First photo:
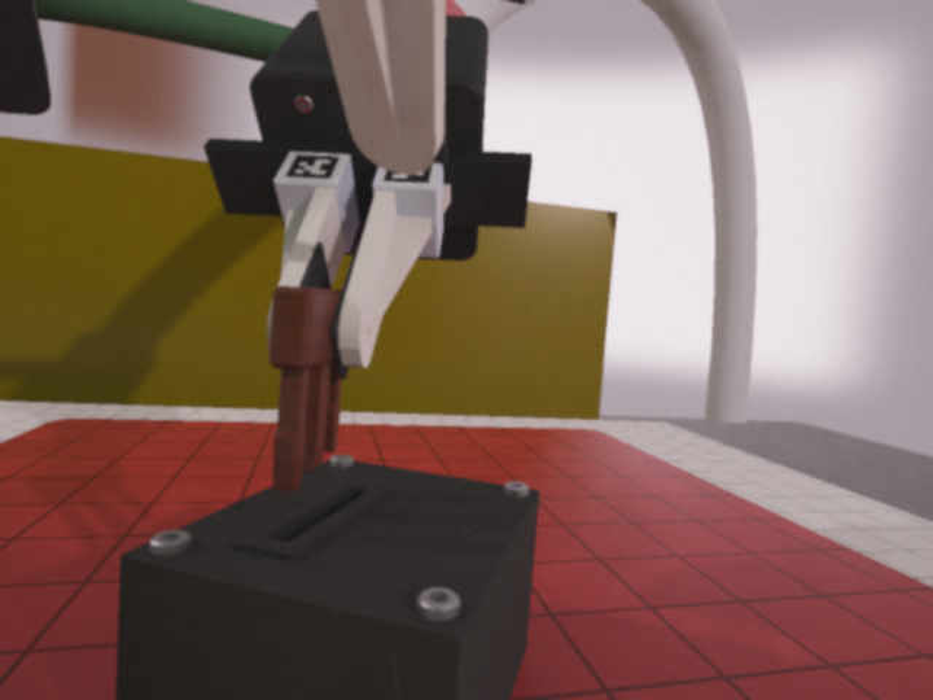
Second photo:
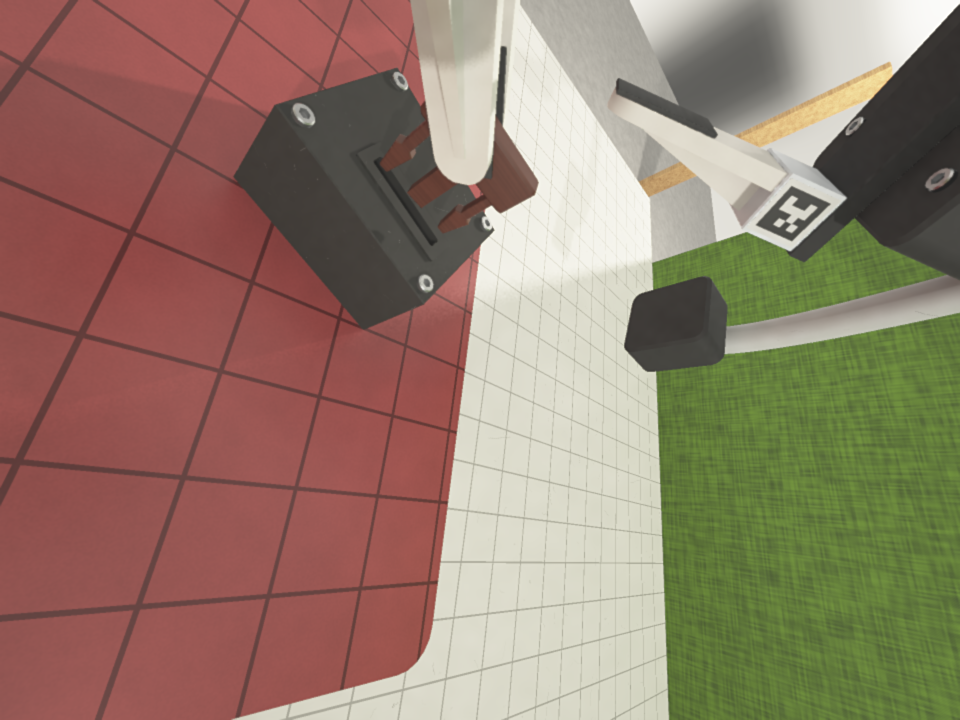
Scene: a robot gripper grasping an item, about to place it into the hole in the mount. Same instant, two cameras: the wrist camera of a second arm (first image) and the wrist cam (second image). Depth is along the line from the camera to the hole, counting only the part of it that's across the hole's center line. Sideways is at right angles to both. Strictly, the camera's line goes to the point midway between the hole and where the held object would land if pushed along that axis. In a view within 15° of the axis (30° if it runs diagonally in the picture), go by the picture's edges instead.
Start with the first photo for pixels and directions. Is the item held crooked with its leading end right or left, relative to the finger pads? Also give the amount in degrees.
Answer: Left, 3°
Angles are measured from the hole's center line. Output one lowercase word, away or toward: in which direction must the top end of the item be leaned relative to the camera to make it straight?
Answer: away
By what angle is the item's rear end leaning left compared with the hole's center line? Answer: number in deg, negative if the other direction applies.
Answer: -1
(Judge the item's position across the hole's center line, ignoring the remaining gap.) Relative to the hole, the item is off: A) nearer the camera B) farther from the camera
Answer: B
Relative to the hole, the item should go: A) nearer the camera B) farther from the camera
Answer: A
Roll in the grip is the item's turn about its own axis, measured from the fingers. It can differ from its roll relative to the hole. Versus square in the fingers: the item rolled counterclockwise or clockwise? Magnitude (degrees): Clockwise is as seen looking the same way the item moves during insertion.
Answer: 0°
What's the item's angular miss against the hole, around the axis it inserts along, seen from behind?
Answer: 15 degrees counterclockwise
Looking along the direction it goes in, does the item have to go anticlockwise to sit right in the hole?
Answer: No
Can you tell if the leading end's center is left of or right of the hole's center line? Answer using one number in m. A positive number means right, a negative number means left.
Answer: -0.0039
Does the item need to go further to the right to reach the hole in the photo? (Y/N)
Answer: Y
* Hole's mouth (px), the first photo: x=323, y=510
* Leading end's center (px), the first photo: x=308, y=467
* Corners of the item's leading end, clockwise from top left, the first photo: x=271, y=490, x=318, y=447, x=336, y=449, x=295, y=492
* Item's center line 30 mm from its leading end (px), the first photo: x=318, y=331
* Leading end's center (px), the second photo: x=415, y=197
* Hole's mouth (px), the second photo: x=407, y=203
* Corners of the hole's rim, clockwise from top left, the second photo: x=372, y=160, x=381, y=155, x=438, y=240, x=431, y=247
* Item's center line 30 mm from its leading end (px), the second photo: x=479, y=152
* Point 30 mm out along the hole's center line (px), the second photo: x=462, y=161
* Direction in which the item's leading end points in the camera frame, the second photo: [-0.74, 0.17, 0.65]
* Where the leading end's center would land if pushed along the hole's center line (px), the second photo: x=400, y=208
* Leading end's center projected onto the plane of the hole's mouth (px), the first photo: x=305, y=507
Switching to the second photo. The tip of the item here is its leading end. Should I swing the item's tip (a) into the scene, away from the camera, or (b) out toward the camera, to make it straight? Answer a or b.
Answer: a
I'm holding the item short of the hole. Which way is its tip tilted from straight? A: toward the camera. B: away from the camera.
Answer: A
